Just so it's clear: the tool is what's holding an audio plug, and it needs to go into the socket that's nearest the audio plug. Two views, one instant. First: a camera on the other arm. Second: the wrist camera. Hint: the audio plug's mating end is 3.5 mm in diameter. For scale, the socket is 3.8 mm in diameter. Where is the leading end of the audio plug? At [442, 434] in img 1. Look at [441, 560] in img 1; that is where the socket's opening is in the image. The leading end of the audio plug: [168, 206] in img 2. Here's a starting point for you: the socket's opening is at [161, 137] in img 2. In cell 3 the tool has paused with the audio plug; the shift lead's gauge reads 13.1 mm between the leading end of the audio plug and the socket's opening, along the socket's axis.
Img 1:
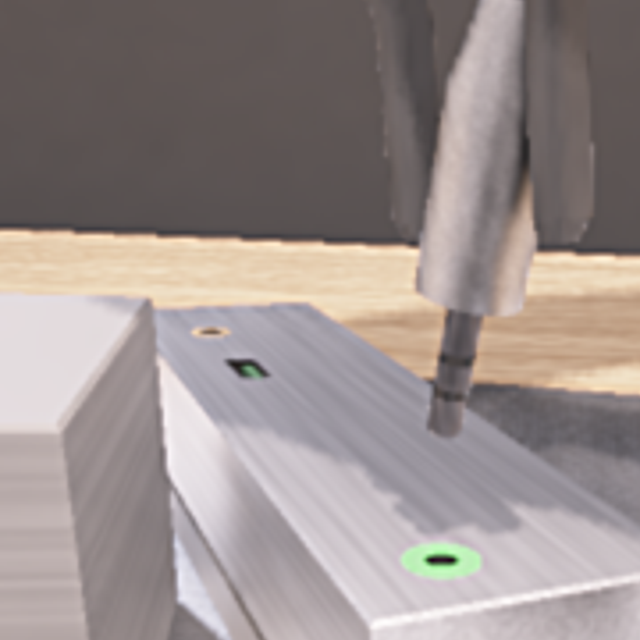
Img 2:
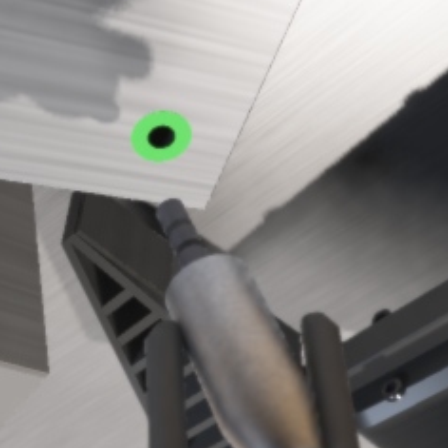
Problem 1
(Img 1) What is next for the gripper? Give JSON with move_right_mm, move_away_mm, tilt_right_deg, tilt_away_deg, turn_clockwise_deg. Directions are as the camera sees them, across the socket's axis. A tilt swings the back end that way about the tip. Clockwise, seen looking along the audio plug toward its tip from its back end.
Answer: {"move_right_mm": 0.3, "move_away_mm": -1.1, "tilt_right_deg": -8, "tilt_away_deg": 6, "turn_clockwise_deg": 0}
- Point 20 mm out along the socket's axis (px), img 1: [446, 368]
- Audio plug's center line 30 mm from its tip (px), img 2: [261, 398]
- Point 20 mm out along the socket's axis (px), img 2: [186, 251]
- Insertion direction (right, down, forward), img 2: [-0.17, -0.85, 0.50]
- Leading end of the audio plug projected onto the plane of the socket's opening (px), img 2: [153, 134]
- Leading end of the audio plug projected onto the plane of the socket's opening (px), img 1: [439, 555]
